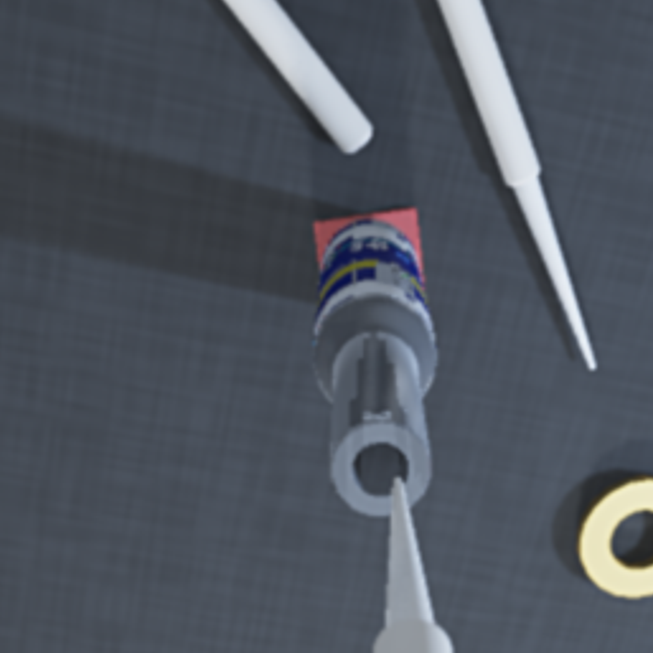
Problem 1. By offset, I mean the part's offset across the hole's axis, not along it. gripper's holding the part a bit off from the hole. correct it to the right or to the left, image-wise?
to the left
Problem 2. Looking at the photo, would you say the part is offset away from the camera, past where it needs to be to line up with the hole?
No
